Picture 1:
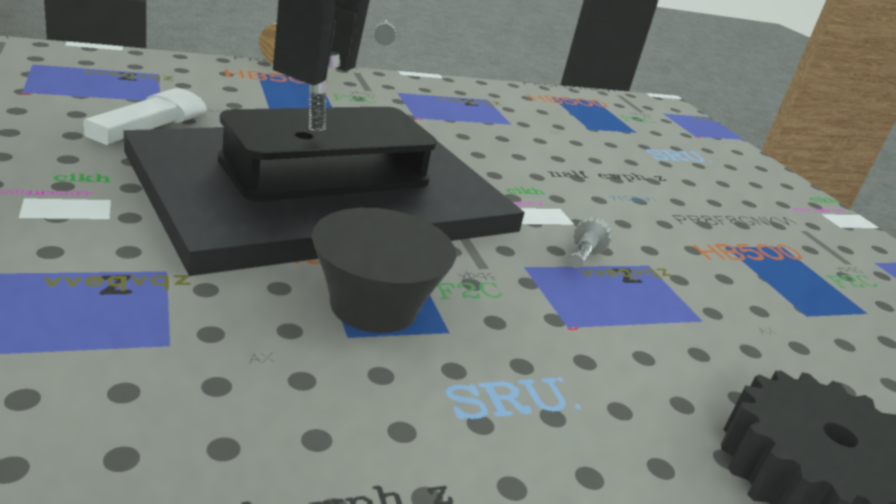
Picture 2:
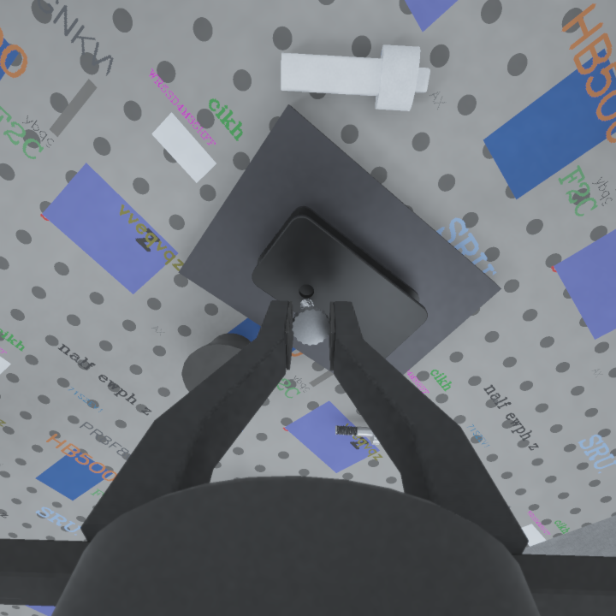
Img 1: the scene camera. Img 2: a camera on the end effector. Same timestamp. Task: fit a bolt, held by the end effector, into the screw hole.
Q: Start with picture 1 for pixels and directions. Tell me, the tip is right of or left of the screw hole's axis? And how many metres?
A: 0.0044 m right
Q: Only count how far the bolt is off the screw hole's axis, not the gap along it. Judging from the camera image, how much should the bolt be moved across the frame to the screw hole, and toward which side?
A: 4.4 mm toward the left
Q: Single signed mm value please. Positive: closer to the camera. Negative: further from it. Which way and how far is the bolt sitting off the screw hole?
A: 2.0
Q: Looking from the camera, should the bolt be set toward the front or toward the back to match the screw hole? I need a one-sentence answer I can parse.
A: It should be set toward the back.
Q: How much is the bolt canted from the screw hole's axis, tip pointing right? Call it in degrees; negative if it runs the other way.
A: +6
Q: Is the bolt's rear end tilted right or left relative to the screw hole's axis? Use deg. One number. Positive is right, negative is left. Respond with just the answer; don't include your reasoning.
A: -6
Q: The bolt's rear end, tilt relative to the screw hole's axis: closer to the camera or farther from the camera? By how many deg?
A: 9° farther
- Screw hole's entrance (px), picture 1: [304, 135]
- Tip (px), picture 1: [317, 129]
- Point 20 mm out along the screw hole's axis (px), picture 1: [309, 82]
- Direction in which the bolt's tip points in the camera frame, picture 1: [-0.08, 0.93, 0.37]
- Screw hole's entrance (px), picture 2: [306, 291]
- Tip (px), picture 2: [306, 305]
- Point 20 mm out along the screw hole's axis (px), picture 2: [304, 313]
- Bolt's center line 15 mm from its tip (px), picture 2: [309, 316]
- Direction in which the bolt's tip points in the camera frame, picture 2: [-0.07, -0.32, 0.94]
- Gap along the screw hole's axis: 0.0039 m
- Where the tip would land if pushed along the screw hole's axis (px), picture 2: [307, 301]
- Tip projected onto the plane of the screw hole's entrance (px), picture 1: [316, 139]
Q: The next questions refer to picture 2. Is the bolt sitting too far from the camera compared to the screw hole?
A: Yes
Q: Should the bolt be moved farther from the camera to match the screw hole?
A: No
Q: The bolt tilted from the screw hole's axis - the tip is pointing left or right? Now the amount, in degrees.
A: 5° left
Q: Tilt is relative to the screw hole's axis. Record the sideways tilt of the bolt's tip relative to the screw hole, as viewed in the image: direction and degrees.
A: Left, 5°
